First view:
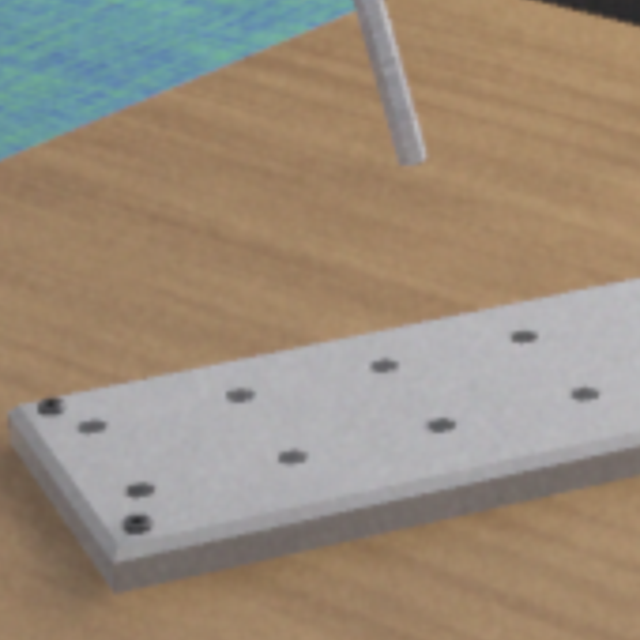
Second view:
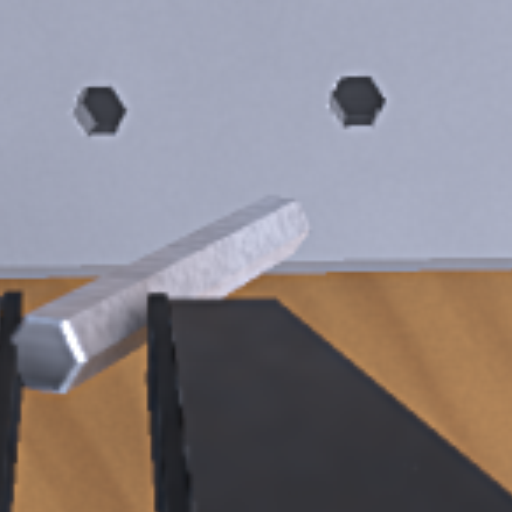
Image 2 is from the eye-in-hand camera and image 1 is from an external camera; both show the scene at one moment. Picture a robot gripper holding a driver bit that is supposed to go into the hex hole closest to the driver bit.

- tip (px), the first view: x=413, y=161
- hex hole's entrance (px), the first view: x=440, y=425
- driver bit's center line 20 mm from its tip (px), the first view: x=377, y=34
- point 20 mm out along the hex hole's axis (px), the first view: x=435, y=302
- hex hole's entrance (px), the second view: x=355, y=101
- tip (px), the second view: x=281, y=224
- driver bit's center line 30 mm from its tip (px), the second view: x=114, y=316
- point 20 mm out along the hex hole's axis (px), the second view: x=342, y=149
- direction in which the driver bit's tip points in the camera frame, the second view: [0.37, -0.19, 0.91]
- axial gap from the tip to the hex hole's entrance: 43 mm
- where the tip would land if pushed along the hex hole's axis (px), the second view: x=325, y=104
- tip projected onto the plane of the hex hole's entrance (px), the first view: x=423, y=428
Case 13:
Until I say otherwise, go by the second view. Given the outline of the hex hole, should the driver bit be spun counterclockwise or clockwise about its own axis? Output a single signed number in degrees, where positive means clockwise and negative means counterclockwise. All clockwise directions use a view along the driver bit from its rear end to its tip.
-5
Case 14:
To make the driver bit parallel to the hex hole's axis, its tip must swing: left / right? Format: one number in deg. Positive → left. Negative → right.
12
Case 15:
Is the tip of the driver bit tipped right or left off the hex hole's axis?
right
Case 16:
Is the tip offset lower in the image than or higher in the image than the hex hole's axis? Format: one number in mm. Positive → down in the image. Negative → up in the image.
0
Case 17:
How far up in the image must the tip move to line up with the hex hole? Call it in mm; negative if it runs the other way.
0
